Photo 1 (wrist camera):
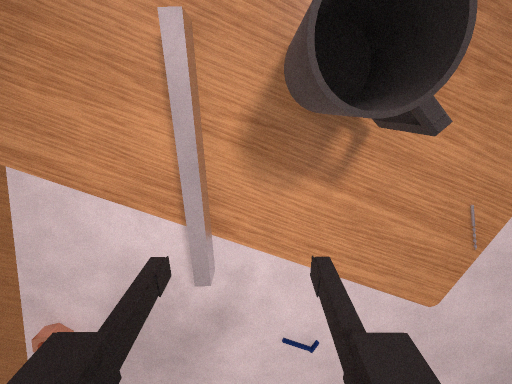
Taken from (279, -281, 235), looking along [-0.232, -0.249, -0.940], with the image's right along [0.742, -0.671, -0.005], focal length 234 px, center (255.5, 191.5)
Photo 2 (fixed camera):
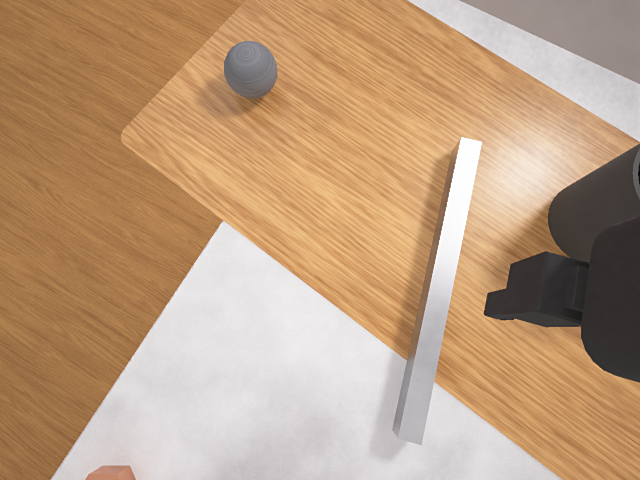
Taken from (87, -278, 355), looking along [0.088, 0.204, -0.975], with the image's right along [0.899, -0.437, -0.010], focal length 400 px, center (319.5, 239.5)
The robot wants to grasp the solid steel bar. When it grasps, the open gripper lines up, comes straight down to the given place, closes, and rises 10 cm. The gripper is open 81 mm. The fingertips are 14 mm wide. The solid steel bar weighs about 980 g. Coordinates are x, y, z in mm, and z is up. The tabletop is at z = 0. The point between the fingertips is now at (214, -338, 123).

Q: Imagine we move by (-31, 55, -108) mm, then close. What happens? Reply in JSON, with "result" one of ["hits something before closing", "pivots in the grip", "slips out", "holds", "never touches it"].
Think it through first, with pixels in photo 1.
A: Open fingertips: (145, 178) and (227, 178)
Their height above the table: 15 mm
Way in: clear.
The fingers overlap it by 12 mm from their tips.
Width at the pads: 18 mm
Once gripped, the pads press on it head-on.
Weight: about 980 g
Center of mass: (193, 171), 7 mm horizontally from the middle of where it's gripped
The pads can hold that.
Answer: {"result": "holds"}

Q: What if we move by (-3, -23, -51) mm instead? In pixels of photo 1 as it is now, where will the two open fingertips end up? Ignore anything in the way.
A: (211, 245) and (311, 245)

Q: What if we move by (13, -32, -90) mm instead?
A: (237, 219) and (321, 219)

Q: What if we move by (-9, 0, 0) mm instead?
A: (159, 274) and (298, 274)

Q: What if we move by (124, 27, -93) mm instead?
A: (287, 84) and (388, 83)
